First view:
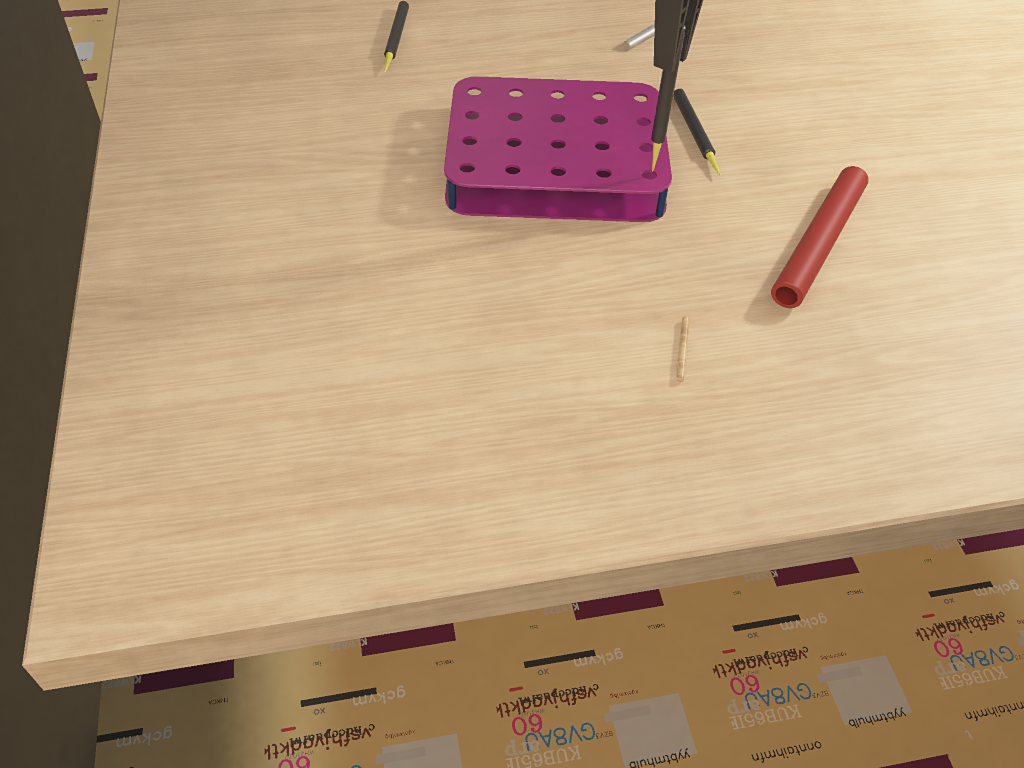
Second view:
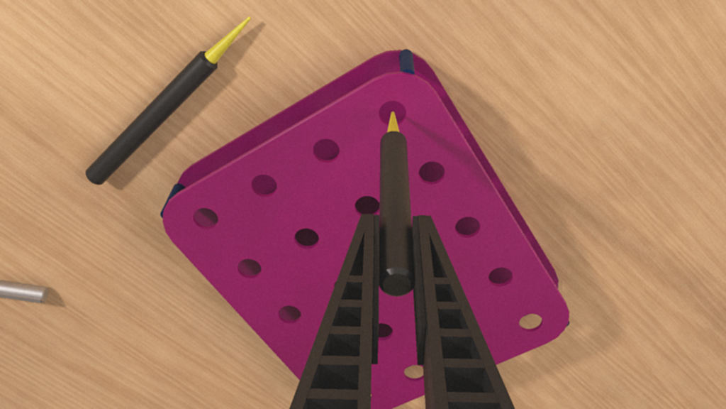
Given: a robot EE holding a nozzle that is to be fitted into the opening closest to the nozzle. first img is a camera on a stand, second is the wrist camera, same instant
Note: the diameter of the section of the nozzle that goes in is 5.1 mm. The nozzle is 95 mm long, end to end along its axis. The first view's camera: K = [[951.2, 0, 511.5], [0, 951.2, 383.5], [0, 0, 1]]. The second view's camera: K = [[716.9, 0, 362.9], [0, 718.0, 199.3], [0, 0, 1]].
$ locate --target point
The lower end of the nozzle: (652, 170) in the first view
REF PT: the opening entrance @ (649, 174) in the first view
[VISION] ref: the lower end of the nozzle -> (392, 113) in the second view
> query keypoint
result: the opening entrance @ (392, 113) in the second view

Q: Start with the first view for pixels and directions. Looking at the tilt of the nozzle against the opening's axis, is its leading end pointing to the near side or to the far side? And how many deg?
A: 0°
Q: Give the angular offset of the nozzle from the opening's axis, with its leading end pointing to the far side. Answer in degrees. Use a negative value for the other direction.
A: 0
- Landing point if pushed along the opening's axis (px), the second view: (392, 108)
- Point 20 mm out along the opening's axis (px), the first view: (653, 147)
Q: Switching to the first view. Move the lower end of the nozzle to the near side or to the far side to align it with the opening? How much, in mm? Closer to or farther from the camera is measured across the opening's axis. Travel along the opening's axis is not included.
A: 0.7 mm to the far side
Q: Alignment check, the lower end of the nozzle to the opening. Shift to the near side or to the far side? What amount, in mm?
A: 0.7 mm to the far side
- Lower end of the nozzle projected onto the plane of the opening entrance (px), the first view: (651, 175)
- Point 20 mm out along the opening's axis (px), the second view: (393, 139)
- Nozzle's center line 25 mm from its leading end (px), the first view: (658, 135)
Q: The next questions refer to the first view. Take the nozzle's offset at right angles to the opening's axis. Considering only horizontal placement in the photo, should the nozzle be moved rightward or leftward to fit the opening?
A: It should be moved leftward.
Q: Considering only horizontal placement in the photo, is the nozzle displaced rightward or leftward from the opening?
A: It's displaced rightward.
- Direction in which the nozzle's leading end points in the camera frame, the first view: [-0.03, 0.65, 0.76]
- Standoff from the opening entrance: 3.6 mm
